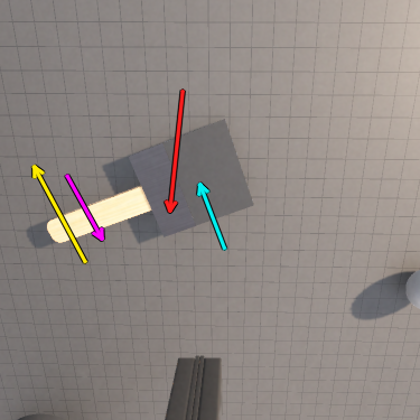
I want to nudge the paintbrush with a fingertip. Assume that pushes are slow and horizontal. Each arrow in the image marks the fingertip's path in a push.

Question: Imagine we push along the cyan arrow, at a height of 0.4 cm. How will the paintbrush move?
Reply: It slides, and turns counterclockwise by about 20° (seen from above).

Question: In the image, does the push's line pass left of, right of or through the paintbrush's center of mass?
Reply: Right of it

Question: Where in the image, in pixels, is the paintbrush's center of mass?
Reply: [163, 191]

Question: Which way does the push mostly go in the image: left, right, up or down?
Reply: up
